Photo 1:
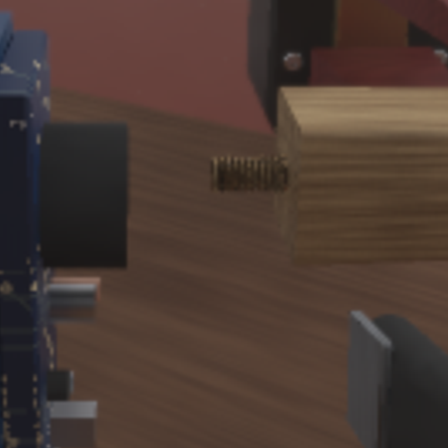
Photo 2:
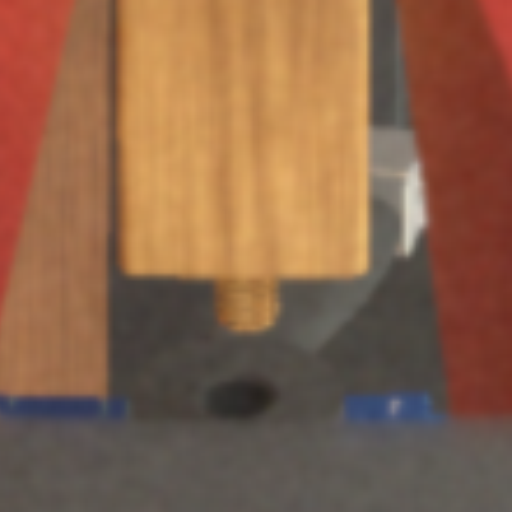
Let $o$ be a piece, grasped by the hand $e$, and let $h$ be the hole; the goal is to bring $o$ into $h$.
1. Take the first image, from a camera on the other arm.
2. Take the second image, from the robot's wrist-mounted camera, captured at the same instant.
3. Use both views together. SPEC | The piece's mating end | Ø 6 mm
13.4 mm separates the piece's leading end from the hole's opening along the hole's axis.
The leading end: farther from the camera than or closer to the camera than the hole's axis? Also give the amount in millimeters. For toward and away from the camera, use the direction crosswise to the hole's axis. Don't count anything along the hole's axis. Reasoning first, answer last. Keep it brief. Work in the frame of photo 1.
Photo 1: leading end at (211, 174), hole at (127, 195)
Photo 2: leading end at (246, 316), hole at (235, 395)
Let g be the gap along the axis, d the offset away from photo 1's camera, and s the offset downward in photo 1
s ≈ -3.3 mm
In photo 1 it looks 13.4 mm out along the axis: 1.0 g - 0.01 d = 13.4
In photo 2 it looks 8.0 mm out along the axis: 0.81 g - 0.53 d + 0.25 s = 8.0
Solving: g = 13.4 mm, d = 3.9 mm
=> 3.9 mm farther

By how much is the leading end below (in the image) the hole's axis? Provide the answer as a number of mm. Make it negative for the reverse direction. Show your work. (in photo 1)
Leading end at (211, 174), hole at (127, 195)
Gap along the axis ≈ 13.4 mm
Pushed straight in, it lands at (127, 174)
Its miss has a component of 21.2 px up in the image
Scale that way ≈ 6.35 px/mm
Offset = 21.2 / 6.35 = 3.3 mm
=> -3.3
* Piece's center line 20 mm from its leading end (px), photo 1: (337, 172)
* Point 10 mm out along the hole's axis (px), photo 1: (191, 196)
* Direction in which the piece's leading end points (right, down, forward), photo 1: [-1.00, 0.02, 0.01]
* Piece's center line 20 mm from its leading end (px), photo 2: (244, 141)
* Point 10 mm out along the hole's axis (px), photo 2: (233, 318)
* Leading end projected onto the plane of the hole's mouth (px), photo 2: (250, 421)
